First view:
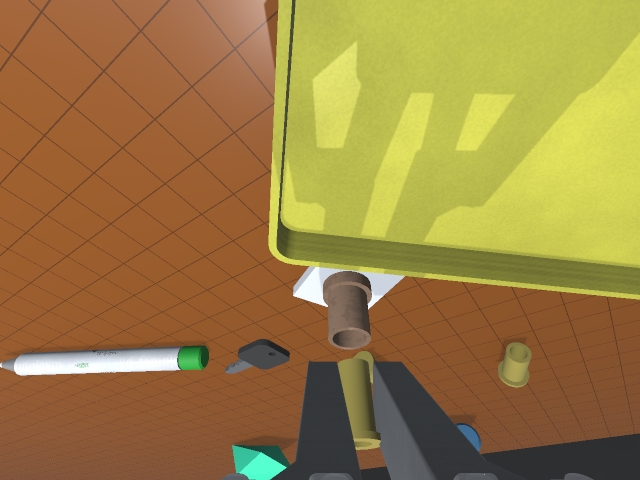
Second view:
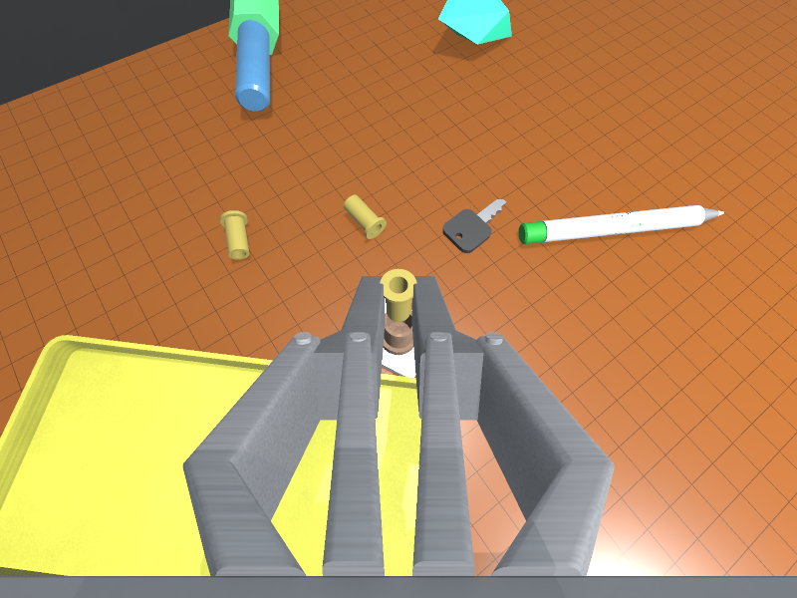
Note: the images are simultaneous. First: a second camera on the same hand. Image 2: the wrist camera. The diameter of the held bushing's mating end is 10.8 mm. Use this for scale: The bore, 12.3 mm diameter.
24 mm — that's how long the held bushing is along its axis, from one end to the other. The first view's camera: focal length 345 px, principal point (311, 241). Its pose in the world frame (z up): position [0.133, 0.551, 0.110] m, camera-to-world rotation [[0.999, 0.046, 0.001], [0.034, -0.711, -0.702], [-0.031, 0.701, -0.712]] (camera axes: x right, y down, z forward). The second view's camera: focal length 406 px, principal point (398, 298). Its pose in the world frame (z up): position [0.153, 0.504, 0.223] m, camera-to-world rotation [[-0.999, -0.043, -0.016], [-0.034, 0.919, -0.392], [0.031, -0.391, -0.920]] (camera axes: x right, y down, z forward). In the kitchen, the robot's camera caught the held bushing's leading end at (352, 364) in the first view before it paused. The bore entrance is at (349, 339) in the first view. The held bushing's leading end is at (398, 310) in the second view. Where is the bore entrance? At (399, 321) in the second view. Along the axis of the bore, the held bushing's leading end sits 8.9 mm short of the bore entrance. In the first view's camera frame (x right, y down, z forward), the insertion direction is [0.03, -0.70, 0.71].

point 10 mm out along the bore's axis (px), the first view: (350, 365)
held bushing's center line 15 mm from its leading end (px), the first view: (356, 411)
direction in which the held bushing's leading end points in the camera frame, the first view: [0.00, -0.74, 0.67]
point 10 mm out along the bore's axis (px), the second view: (400, 313)
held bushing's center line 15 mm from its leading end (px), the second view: (398, 295)
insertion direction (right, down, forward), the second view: [-0.03, 0.39, 0.92]
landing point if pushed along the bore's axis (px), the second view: (397, 317)
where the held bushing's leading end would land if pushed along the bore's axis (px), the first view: (351, 341)

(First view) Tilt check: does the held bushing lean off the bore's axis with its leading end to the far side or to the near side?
near side

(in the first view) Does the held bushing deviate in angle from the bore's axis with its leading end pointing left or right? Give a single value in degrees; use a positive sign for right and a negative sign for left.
-1

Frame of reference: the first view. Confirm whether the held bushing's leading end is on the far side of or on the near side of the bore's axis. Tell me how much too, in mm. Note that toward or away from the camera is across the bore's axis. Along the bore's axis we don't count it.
2 mm to the far side

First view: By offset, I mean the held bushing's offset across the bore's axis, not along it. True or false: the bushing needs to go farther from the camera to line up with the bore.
False

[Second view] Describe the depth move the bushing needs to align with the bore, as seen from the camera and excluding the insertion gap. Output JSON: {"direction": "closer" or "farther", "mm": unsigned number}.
{"direction": "closer", "mm": 2}

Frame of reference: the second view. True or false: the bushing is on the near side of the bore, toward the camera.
False
